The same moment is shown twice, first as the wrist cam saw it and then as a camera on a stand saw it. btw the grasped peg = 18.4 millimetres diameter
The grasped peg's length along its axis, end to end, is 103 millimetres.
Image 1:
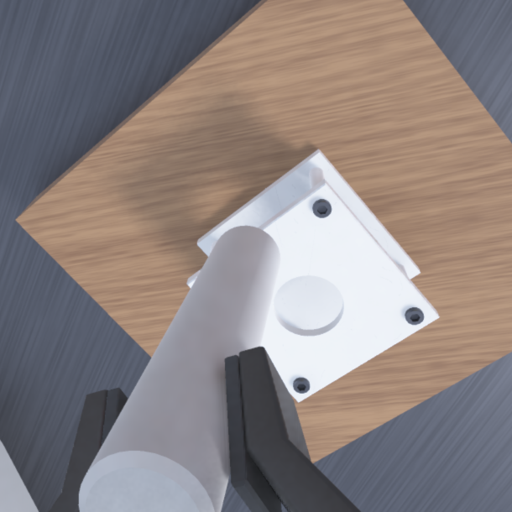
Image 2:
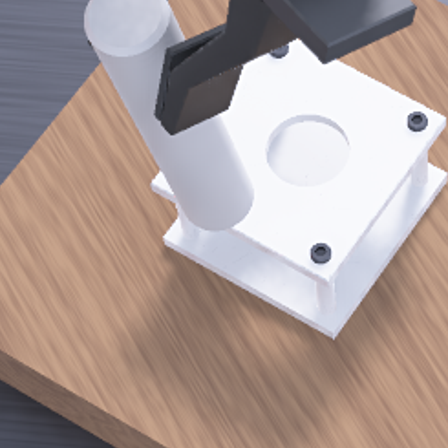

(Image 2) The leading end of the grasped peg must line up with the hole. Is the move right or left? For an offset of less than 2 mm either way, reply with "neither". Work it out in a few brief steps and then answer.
Tip at [218, 198], hole at [307, 150]
Gap along the axis ≈ 20.4 mm
Pushed straight in, it lands at [226, 238]
Its miss has a component of 93.8 px left
Scale that way ≈ 3.89 px/mm
Offset = 93.8 / 3.89 = 24.1 mm
So: Right
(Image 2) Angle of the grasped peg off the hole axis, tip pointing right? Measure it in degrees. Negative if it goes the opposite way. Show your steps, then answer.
Tip at [218, 198]
50 mm back along its center line: [177, 116]
If it were straight, that would be at [198, 92]
The difference has a component of 24.9 px left
At about 4.37 px/mm, that's 24.9 / 4.37 = 5.7 mm
Its back end leans asin(5.7 / 50) = 7° that way, so its tip points right
So: 7
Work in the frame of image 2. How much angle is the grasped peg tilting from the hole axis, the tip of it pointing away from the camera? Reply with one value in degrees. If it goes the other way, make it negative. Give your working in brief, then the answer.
If it were straight, the grasped peg would be seen about 30° from end-on
It's seen about 25° from end-on
Its back end leans 30 - 25 = 5° towards the camera, so its tip points away from the camera
So: 5
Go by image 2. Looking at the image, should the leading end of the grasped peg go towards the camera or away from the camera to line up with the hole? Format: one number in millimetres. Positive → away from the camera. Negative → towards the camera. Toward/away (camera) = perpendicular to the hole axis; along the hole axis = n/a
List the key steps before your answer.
Image 2: tip at [218, 198], hole at [307, 150]
Image 1: tip at [247, 256], hole at [308, 306]
Let g be the gap along the axis, d the offset away from image 2's camera, and s the offset to the right in image 2
s ≈ -24.1 mm
In image 2 it looks -9.5 mm out along the axis: 0.51 g + 0.86 d + 0.03 s = -9.5
In image 1 it looks -15.3 mm across the axis (right is positive): 0.97 d - 0.26 s = -15.3
Solving: g = 20.3 mm, d = -22.2 mm
So: 22.2
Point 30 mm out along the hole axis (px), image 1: [313, 363]
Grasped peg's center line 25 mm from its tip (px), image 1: [233, 290]
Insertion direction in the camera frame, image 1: [0.12, -0.36, 0.92]
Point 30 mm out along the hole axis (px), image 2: [300, 88]
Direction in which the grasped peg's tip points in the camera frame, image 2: [0.10, 0.36, 0.93]
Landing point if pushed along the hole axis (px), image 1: [250, 225]
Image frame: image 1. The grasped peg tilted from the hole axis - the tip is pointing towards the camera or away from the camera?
Away
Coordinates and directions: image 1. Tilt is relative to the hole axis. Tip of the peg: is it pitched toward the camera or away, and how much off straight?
Away, 8°
